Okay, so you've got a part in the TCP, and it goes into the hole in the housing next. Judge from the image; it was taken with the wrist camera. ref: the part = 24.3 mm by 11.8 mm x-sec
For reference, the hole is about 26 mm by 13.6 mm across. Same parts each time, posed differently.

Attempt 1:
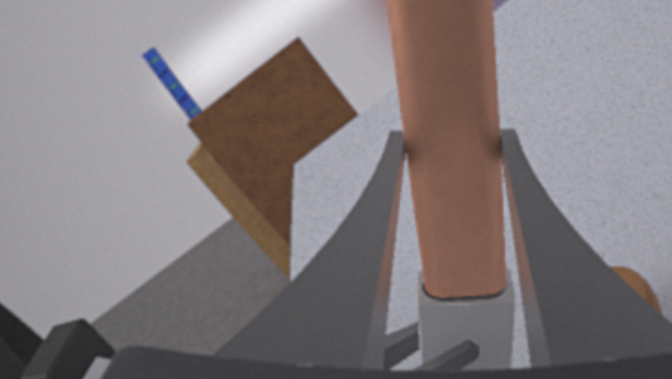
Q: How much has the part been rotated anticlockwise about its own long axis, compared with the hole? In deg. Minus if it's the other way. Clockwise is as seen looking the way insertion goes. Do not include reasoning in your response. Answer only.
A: -2

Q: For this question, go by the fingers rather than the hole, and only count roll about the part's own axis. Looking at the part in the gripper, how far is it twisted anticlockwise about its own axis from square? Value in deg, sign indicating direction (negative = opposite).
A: 0

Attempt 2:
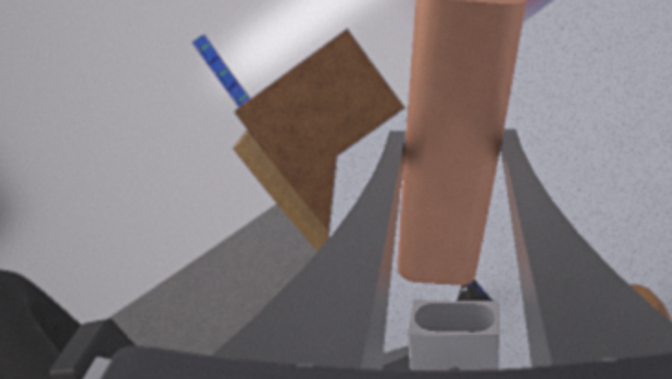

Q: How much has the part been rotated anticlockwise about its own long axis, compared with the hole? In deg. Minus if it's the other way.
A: +4

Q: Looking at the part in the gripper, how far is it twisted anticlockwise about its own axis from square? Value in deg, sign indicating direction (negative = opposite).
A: -1

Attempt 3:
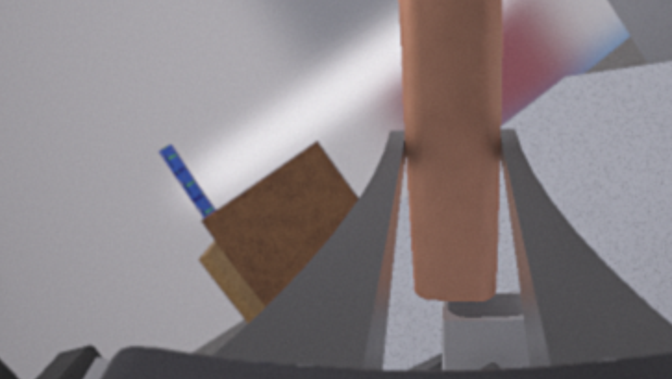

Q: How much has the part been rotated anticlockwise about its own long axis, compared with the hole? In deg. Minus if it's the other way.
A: -4

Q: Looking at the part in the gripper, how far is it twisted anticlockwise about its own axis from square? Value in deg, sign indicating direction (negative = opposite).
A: -4

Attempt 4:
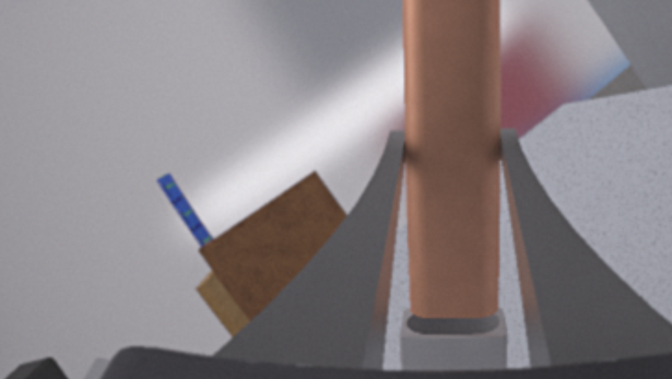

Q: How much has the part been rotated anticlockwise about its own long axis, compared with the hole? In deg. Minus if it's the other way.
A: 0

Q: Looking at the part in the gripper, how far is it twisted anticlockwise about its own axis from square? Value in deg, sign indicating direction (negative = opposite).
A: 0

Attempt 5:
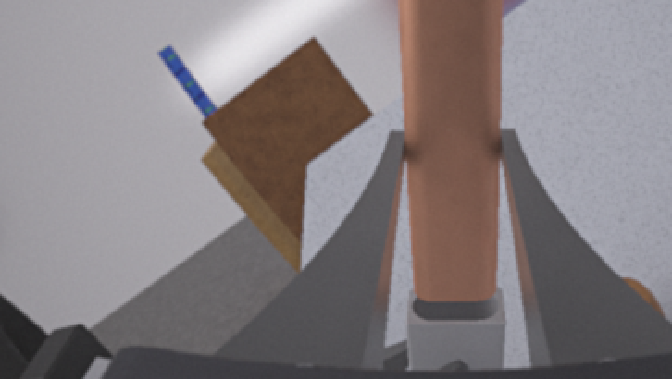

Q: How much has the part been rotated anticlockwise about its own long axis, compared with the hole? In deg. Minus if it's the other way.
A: 0

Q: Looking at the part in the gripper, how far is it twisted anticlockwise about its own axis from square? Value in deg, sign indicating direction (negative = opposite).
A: 0

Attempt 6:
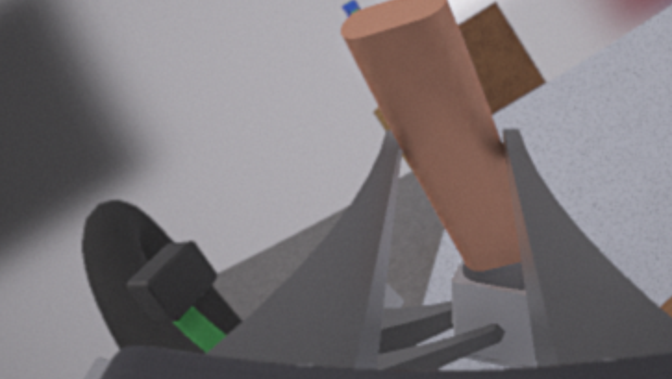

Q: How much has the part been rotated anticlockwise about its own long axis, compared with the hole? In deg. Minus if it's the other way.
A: +19

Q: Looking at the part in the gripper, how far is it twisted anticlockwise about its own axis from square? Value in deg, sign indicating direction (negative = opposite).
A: +3

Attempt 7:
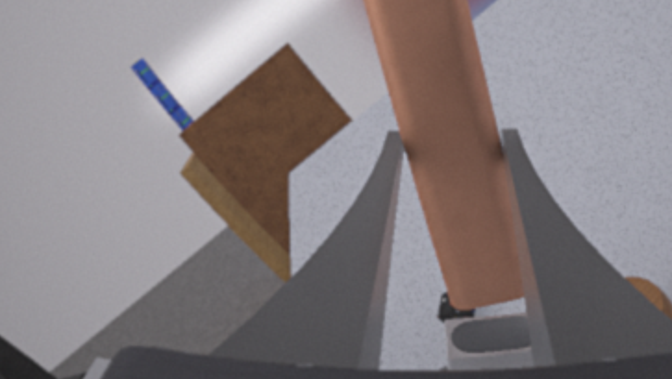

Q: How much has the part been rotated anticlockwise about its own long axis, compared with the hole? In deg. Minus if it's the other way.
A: -4

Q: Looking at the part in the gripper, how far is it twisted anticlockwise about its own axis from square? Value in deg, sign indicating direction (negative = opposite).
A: -1

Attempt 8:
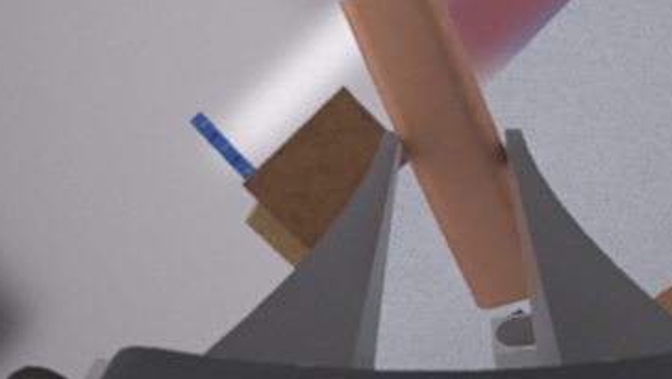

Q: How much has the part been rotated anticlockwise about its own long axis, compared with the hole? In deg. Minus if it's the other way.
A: -5

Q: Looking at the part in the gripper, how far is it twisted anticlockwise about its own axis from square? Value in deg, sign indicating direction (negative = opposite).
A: -7
